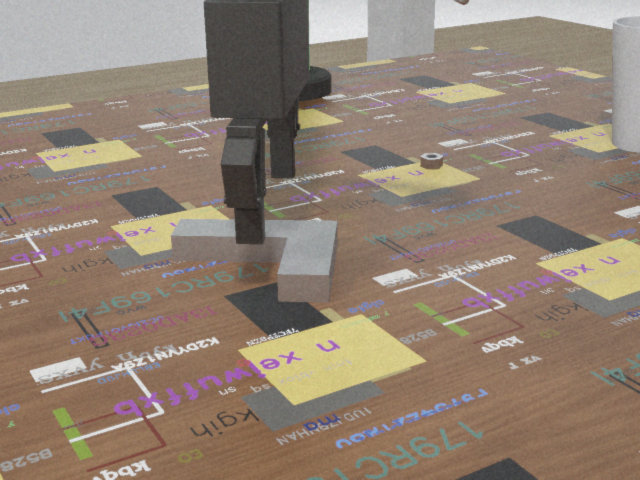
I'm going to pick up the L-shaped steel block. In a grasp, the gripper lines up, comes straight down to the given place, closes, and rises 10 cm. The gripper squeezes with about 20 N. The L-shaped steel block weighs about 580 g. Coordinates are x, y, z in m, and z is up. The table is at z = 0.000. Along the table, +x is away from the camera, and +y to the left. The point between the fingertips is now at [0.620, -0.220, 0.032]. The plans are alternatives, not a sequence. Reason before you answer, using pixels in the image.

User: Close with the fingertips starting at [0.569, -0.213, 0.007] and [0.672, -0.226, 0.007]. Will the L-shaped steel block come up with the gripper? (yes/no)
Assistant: Open fingertips: [254, 277] and [283, 213]
Their height above the table: 0.007 m
Way in: clear.
The fingers overlap it by 0.010 m from their tips.
Width at the pads: 0.028 m
Once gripped, the pads press on it head-on.
Weight: about 580 g
Center of mass: [272, 249], 0.014 m horizontally from the middle of where it's gripped
The pads can hold that.
Answer: yes

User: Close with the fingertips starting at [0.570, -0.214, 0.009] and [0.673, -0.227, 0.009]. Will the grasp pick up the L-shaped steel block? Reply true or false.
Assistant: Open fingertips: [255, 274] and [284, 210]
Their height above the table: 0.009 m
Way in: clear.
The fingers overlap it by 0.008 m from their tips.
Width at the pads: 0.028 m
Once gripped, the pads press on it head-on.
Weight: about 580 g
Center of mass: [272, 249], 0.014 m horizontally from the middle of where it's gripped
The pads can hold that.
Answer: true

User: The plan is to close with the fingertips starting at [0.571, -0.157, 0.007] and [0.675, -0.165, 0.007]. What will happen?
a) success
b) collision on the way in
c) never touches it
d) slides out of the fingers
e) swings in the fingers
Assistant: Open fingertips: [157, 277] and [194, 213]
Their height above the table: 0.007 m
Way in: clear.
The fingers overlap it by 0.010 m from their tips.
Width at the pads: 0.028 m
Once gripped, the pads press on it head-on.
Weight: about 580 g
Center of mass: [272, 249], 0.063 m horizontally from the middle of where it's gripped
That's more twist than the pads can resist.
Answer: e

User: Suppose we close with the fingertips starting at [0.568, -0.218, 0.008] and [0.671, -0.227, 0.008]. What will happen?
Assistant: Open fingertips: [261, 278] and [284, 213]
Their height above the table: 0.008 m
Way in: clear.
The fingers overlap it by 0.009 m from their tips.
Width at the pads: 0.028 m
Once gripped, the pads press on it head-on.
Weight: about 580 g
Center of mass: [272, 249], 0.013 m horizontally from the middle of where it's gripped
The pads can hold that.
Answer: It's held firmly, and lifts cleanly.

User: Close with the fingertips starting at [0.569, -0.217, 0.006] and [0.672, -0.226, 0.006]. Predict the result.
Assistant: Open fingertips: [261, 280] and [284, 215]
Their height above the table: 0.006 m
Way in: clear.
The fingers overlap it by 0.011 m from their tips.
Width at the pads: 0.028 m
Once gripped, the pads press on it head-on.
Weight: about 580 g
Center of mass: [272, 249], 0.014 m horizontally from the middle of where it's gripped
The pads can hold that.
Answer: It's held firmly, and lifts cleanly.

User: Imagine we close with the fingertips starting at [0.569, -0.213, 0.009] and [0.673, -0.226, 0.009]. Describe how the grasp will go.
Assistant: Open fingertips: [254, 274] and [283, 210]
Their height above the table: 0.009 m
Way in: clear.
The fingers overlap it by 0.008 m from their tips.
Width at the pads: 0.028 m
Once gripped, the pads press on it head-on.
Weight: about 580 g
Center of mass: [272, 249], 0.014 m horizontally from the middle of where it's gripped
The pads can hold that.
Answer: It's held firmly, and lifts cleanly.
